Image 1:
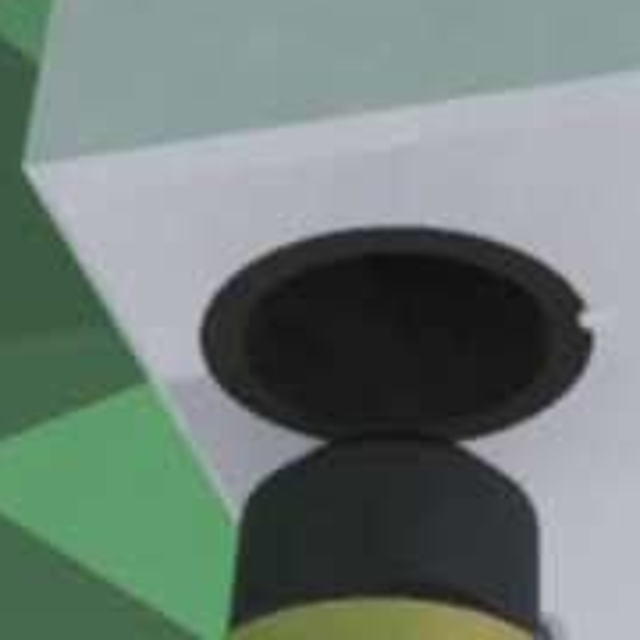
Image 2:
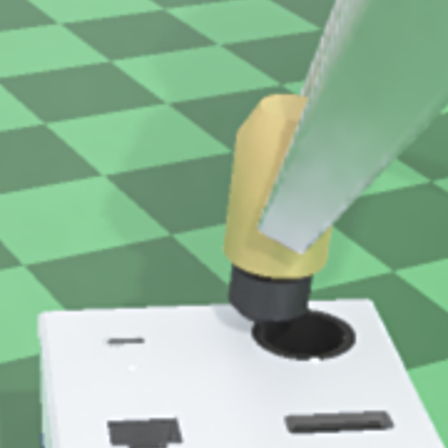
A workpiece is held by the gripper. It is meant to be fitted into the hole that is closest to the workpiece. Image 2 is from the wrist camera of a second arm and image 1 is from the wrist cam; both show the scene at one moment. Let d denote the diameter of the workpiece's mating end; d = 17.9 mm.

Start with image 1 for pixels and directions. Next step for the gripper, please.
Tilt the workpiece's tail end 4 degrees away from the viewer, pivoting on its tip. Move the workpiece 9 mm toward the viewer. Then slide it straight in.
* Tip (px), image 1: (392, 490)
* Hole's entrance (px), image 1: (398, 343)
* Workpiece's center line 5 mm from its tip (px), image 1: (388, 564)
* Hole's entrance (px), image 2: (303, 334)
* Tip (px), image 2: (266, 311)
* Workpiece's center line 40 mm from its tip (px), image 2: (291, 138)
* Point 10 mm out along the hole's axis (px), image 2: (307, 294)
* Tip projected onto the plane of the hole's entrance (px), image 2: (265, 330)
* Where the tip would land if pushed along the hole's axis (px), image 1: (394, 421)
